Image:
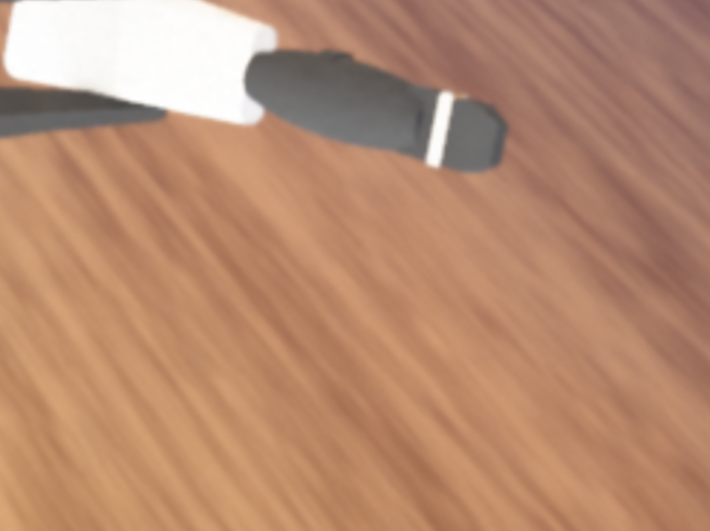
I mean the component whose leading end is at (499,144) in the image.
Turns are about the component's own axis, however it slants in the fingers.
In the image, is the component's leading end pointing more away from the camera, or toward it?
toward
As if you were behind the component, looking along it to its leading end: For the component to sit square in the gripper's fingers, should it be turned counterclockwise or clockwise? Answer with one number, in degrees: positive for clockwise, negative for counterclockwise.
18
